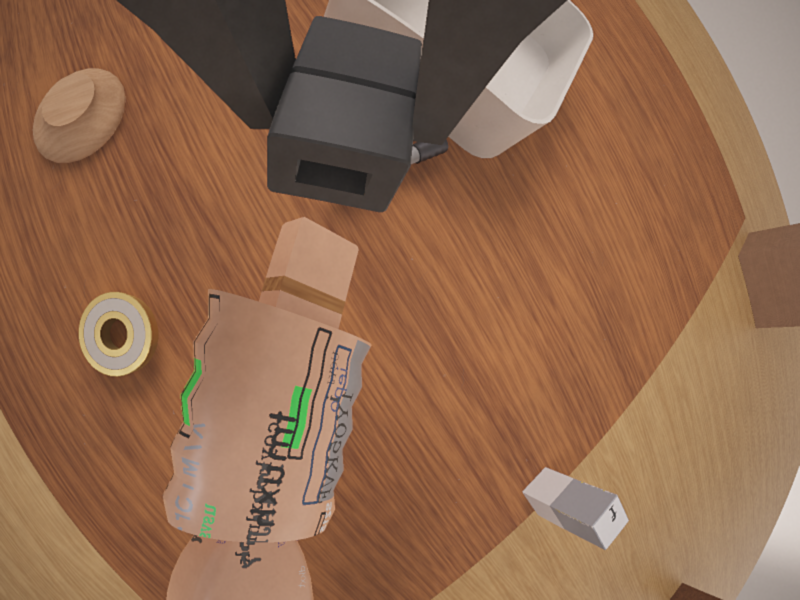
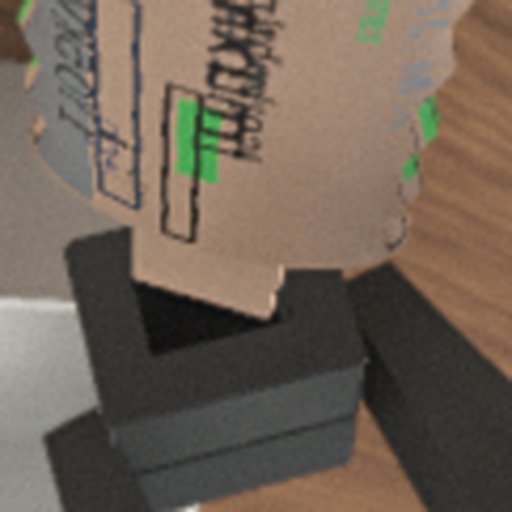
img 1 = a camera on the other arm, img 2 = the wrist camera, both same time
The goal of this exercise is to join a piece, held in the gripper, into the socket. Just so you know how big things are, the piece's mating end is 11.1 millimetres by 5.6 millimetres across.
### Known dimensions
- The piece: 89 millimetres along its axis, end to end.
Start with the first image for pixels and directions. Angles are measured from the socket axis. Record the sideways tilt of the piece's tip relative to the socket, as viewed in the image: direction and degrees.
Right, 6°
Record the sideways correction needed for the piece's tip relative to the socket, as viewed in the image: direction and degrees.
Left, 6°
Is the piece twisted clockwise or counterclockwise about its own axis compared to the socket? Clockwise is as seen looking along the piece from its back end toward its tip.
clockwise
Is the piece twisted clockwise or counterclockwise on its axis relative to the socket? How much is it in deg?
32° clockwise
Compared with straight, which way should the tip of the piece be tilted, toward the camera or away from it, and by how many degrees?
Away from the camera, 6°
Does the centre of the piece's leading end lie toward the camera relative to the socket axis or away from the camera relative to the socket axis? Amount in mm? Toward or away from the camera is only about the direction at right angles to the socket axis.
1.9 mm toward
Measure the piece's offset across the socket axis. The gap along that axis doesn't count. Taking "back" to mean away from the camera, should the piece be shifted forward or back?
back
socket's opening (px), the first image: (332, 177)
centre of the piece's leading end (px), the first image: (321, 234)
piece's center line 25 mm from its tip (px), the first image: (279, 395)
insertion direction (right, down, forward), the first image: [0.08, -0.95, 0.30]
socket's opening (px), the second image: (212, 300)
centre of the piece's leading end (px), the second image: (211, 270)
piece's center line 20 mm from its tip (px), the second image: (221, 131)
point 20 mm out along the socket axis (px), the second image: (201, 207)
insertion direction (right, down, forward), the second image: [-0.12, 0.31, 0.94]
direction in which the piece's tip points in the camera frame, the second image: [-0.19, 0.43, 0.89]
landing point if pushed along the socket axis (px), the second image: (217, 320)
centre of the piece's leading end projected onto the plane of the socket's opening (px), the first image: (333, 171)
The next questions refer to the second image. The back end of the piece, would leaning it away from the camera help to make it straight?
No
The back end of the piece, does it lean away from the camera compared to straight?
Yes
